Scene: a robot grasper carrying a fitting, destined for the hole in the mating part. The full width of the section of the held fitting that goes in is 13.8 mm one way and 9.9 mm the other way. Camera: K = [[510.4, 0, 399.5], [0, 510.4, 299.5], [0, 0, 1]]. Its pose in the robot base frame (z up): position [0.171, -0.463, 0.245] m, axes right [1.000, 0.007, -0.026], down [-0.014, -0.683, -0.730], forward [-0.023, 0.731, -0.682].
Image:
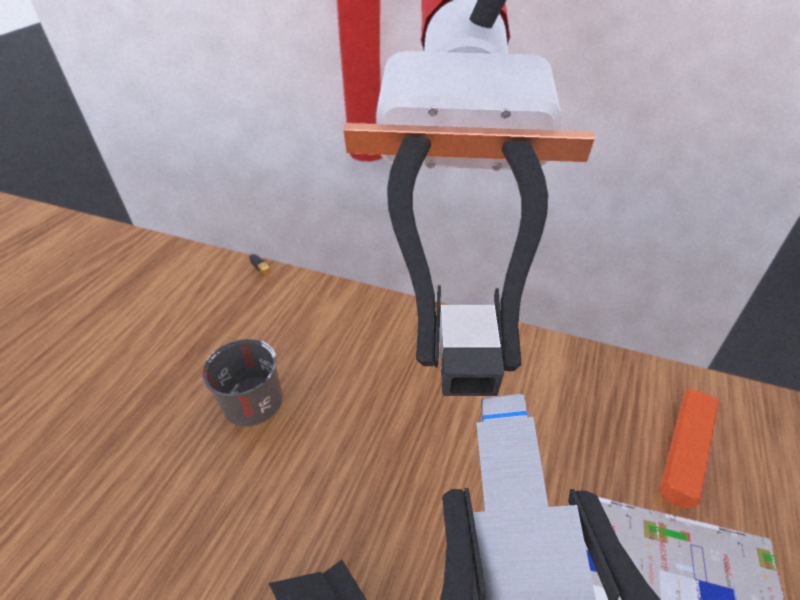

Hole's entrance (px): [472, 385]
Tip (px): [503, 402]
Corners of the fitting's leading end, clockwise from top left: [480, 398], [523, 393], [524, 406], [484, 410]
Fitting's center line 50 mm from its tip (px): [526, 579]
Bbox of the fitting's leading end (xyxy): [480, 393, 524, 410]
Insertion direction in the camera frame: [0.00, -0.78, 0.63]
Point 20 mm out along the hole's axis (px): [478, 444]
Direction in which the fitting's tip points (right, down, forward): [0.00, -0.81, 0.59]
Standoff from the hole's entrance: 5.5 mm
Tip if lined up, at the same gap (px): [473, 400]
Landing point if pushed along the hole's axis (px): [501, 387]
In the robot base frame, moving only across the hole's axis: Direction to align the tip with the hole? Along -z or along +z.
+z
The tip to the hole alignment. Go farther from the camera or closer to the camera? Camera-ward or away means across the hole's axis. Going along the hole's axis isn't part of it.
Closer
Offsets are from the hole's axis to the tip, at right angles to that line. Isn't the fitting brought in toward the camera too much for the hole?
No
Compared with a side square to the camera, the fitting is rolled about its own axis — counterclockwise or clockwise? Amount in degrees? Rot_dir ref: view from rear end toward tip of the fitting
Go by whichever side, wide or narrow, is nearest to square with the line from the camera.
Counterclockwise, 2°
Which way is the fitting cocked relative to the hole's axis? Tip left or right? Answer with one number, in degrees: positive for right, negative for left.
0
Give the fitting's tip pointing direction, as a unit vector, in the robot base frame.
[-0.01, 0.98, 0.18]
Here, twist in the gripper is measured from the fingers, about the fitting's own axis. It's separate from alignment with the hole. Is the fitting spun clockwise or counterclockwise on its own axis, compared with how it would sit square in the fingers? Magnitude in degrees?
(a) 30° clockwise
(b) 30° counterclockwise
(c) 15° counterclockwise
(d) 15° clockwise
c
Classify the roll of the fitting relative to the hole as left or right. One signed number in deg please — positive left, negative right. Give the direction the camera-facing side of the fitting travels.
14
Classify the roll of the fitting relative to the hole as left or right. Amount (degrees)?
Left, 14°
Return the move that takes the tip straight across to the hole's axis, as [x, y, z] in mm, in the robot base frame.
[-9.5, -0.2, 1.2]
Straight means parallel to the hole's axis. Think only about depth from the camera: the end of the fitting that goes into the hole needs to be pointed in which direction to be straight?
Away from the camera
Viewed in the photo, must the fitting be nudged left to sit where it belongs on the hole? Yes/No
Yes
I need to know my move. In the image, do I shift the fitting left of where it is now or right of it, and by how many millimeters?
Left of it, 9.1 mm
